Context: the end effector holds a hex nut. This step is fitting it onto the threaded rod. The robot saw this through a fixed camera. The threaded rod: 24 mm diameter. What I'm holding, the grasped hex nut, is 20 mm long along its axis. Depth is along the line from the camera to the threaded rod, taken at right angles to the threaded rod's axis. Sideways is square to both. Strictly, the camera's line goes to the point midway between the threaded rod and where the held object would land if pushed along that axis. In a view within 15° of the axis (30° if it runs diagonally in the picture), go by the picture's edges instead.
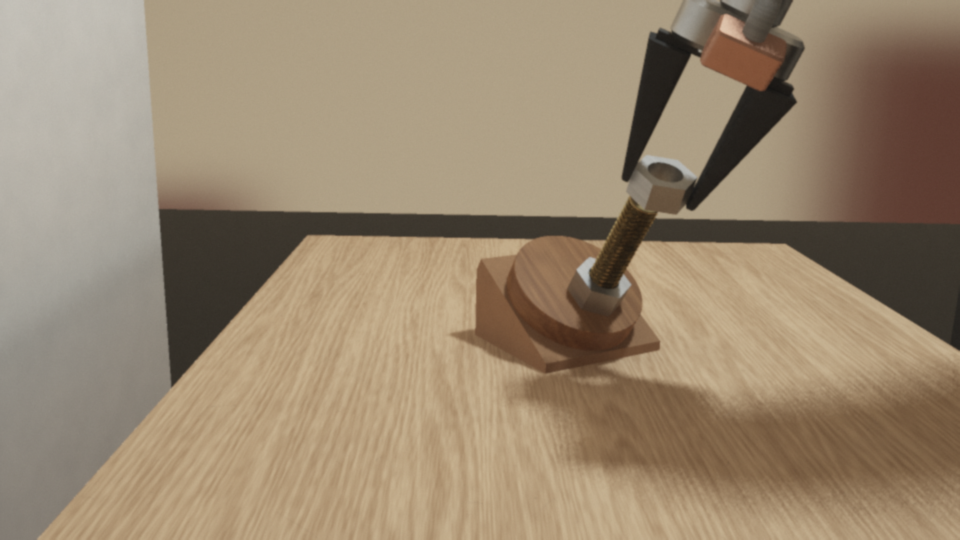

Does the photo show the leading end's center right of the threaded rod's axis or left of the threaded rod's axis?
Right
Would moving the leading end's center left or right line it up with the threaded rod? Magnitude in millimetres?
5.7 mm left
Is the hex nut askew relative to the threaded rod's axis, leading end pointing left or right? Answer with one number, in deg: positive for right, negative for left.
8.7
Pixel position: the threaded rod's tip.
[645, 201]
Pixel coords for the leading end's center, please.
[657, 197]
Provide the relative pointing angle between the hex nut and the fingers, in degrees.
15.6
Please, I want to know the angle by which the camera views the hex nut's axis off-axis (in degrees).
59.8
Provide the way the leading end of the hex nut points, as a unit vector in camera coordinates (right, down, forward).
[-0.16, 0.77, 0.61]
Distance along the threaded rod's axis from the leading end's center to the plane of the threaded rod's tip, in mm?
8.8 mm
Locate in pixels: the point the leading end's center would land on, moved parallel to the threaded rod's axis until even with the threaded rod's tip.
[651, 206]
